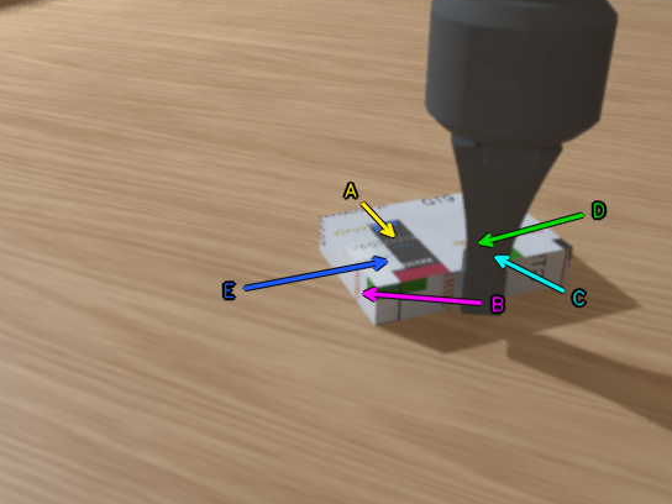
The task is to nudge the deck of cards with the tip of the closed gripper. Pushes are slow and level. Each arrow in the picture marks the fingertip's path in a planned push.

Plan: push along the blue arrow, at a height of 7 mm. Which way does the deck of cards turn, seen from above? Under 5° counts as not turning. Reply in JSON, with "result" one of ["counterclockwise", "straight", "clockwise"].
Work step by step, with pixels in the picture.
The push goes from (245, 288) to (384, 261).
In the picture, it goes mostly right.
The center of mass is at (440, 249).
The push's line passes through the center of mass.
Pushing right, through the center of mass, slides it with almost no turn.
Answer: {"result": "straight"}
